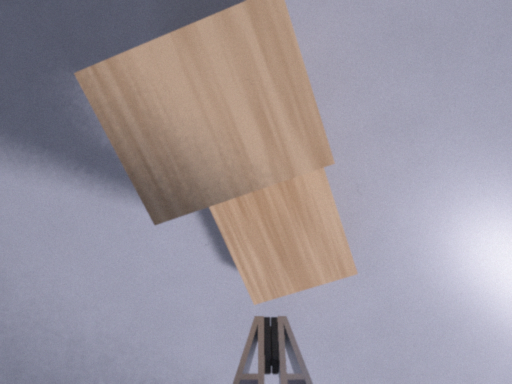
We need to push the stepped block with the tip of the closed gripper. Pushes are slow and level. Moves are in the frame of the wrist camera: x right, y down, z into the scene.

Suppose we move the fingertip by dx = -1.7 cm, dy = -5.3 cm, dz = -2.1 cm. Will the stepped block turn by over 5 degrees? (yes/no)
yes

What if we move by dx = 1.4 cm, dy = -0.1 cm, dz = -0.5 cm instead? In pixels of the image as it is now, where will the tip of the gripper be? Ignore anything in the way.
[315, 325]
